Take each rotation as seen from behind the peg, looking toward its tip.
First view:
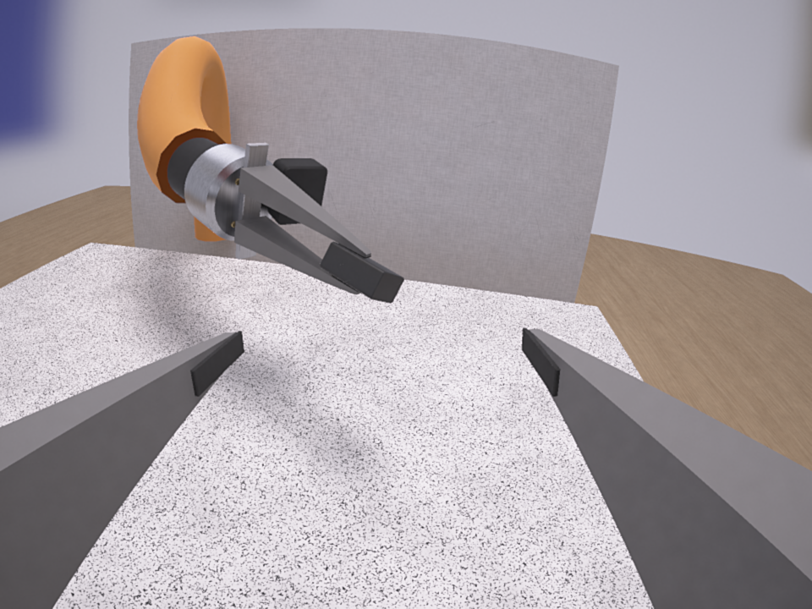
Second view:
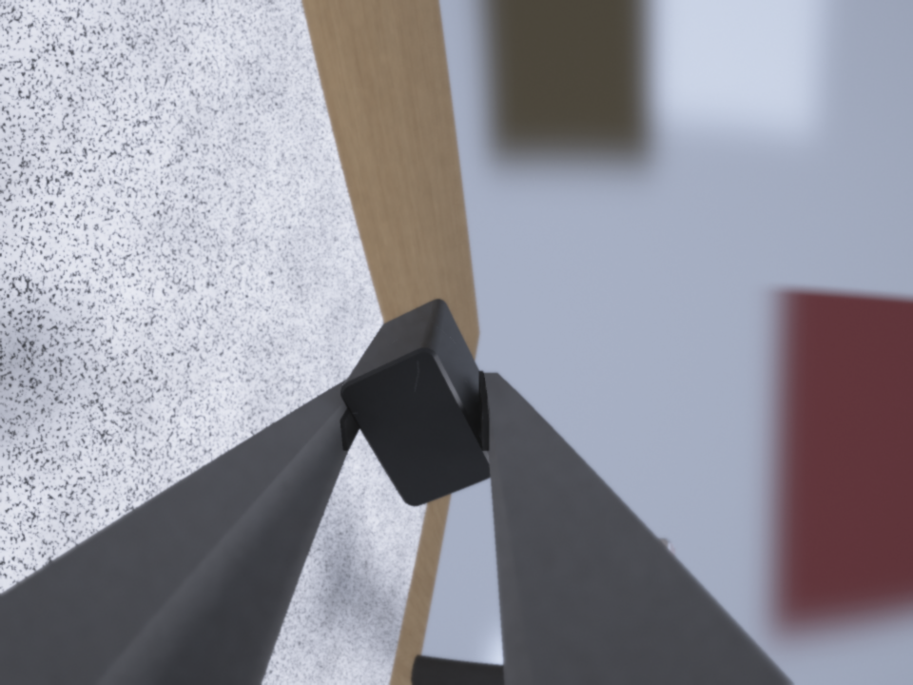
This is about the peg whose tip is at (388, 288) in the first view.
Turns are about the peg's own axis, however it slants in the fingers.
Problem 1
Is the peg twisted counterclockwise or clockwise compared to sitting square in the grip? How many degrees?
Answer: 25 deg counterclockwise

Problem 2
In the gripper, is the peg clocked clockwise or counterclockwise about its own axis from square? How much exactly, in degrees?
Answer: 25 deg counterclockwise

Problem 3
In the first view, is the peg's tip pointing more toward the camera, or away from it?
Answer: Toward
